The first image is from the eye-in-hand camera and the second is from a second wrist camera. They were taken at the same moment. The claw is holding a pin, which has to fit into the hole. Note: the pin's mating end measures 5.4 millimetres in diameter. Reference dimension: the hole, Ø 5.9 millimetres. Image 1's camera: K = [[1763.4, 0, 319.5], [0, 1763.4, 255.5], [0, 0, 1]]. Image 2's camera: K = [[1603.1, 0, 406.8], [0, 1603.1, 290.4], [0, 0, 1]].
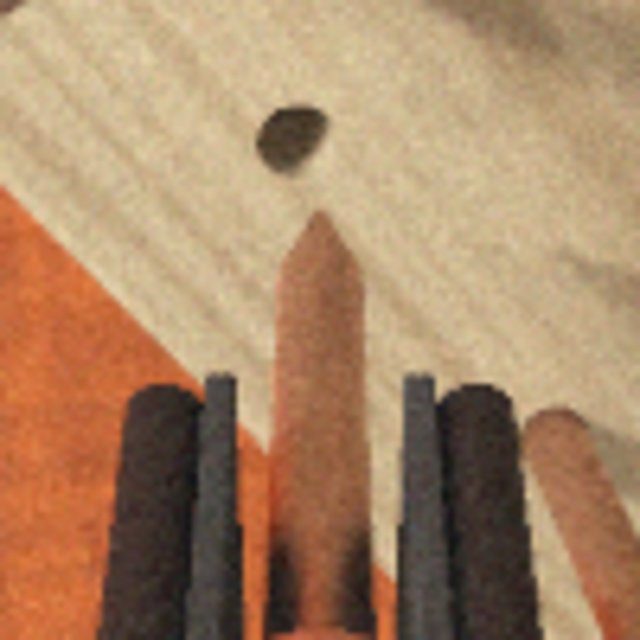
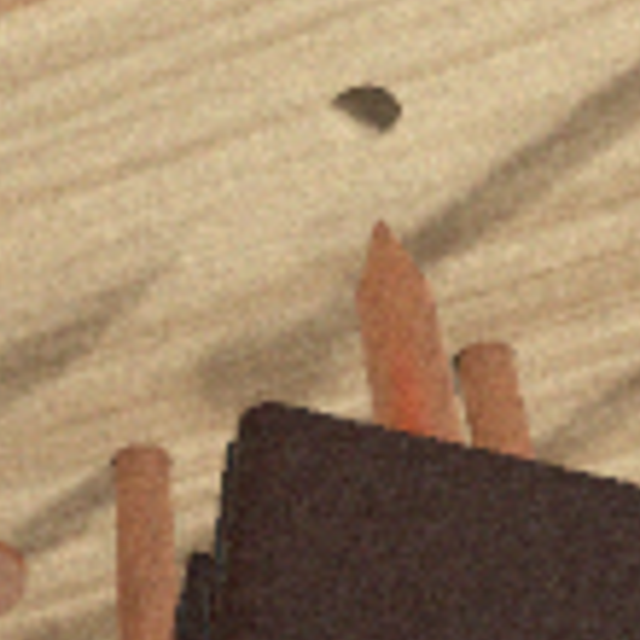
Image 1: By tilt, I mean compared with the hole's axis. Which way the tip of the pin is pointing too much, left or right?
It points too much to the right.

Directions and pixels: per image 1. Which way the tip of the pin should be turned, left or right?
It should be turned to the left.
